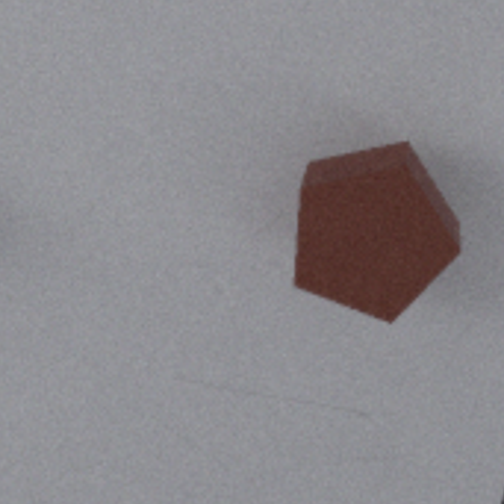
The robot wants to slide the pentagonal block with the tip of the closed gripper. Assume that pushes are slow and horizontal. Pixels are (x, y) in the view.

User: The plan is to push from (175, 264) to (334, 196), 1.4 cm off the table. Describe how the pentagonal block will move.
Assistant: It slides, and turns clockwise by about 15° (seen from above).
